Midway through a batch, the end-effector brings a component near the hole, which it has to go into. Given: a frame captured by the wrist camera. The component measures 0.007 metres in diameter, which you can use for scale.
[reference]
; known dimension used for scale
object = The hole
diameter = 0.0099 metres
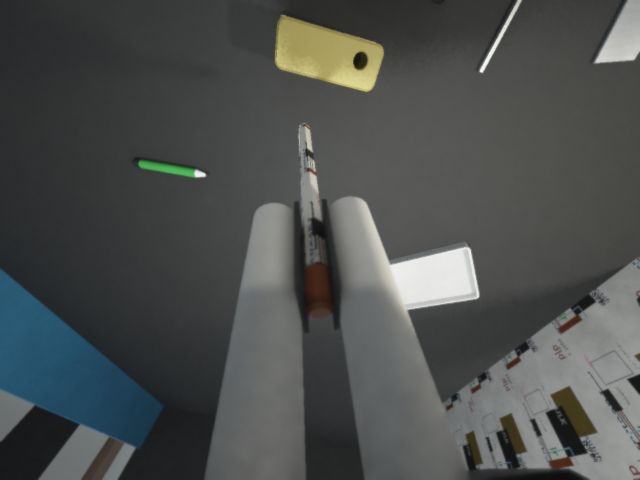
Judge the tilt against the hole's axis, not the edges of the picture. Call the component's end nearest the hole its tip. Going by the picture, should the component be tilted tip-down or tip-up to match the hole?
tip-down
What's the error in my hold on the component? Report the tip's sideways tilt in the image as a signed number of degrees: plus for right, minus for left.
-3.0°
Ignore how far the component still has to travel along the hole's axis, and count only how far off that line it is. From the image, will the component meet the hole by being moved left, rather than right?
No
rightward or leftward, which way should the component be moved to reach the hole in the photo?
rightward
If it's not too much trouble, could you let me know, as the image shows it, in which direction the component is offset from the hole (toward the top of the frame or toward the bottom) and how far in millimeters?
Toward the bottom of the frame, 27.4 mm
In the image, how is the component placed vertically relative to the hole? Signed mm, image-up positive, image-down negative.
-27.4 mm
